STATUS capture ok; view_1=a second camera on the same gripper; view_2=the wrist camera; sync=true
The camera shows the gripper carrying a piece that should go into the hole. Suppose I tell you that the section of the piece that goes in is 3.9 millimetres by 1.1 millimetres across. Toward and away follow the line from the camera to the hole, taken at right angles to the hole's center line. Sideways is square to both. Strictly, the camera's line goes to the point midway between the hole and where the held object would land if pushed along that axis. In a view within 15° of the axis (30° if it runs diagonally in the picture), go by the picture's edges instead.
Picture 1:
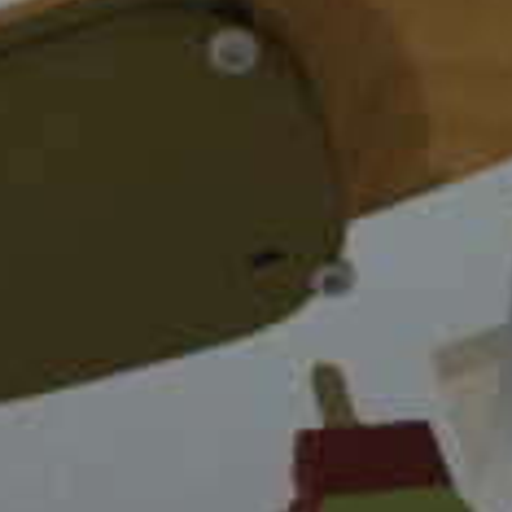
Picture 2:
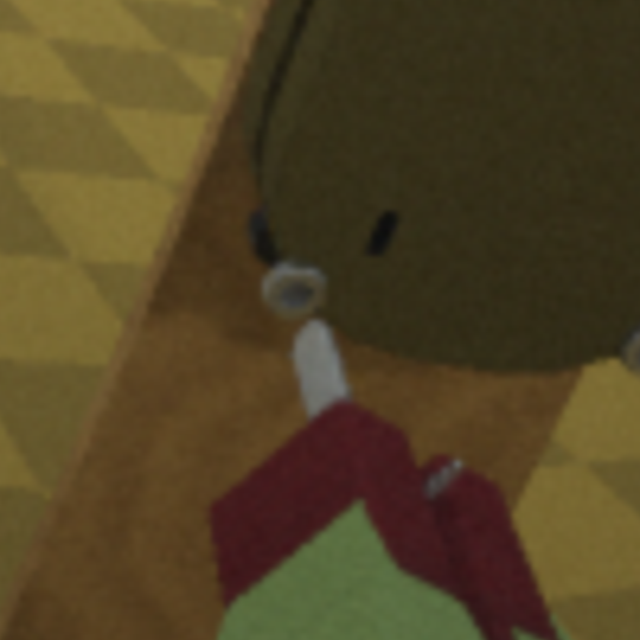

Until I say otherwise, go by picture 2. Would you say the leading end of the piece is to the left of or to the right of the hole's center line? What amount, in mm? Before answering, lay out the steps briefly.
Tip at (307, 328), hole at (382, 234)
Gap along the axis ≈ 14.1 mm
Pushed straight in, it lands at (280, 248)
Its miss has a component of 99.6 px left
Scale that way ≈ 11.66 px/mm
Offset = 99.6 / 11.66 = 8.5 mm
=> 8.5 mm left
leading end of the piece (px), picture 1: (323, 364)
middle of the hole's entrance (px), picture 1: (266, 258)
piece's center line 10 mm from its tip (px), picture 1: (337, 414)
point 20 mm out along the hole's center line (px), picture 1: (275, 354)
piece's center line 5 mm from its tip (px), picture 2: (317, 363)
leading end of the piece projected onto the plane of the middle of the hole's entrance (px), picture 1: (313, 297)
